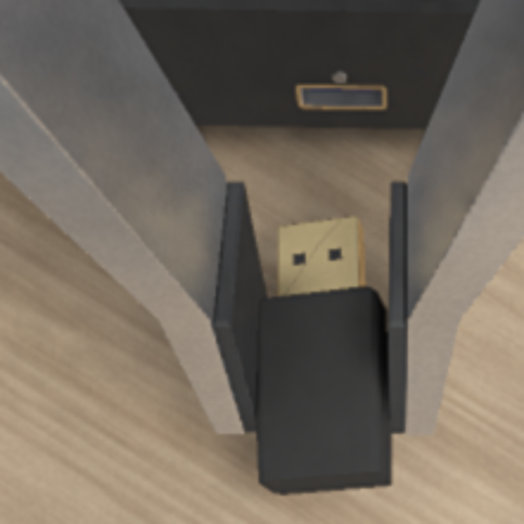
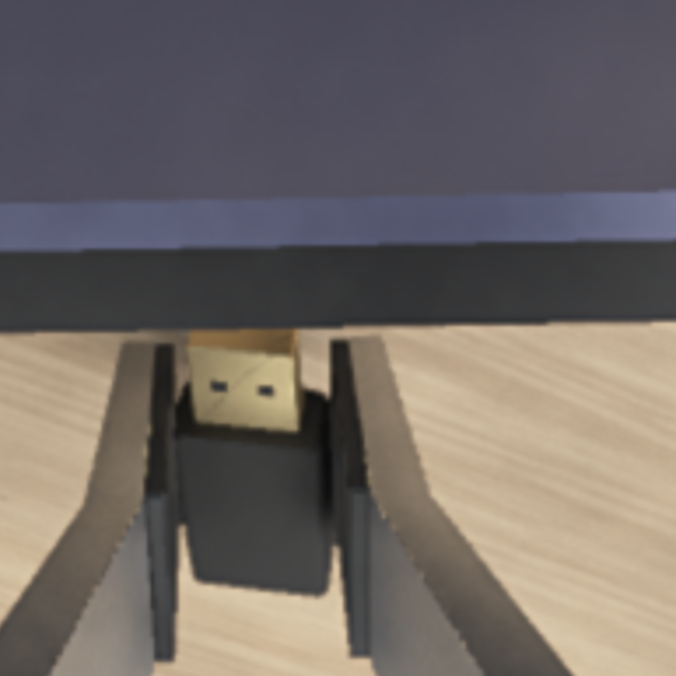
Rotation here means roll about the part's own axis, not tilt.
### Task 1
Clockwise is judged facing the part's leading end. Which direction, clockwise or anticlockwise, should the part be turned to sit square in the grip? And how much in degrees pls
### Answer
Anticlockwise, 11°
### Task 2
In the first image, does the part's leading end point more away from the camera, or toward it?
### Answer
Away
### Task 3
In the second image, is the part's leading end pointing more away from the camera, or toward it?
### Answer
Toward
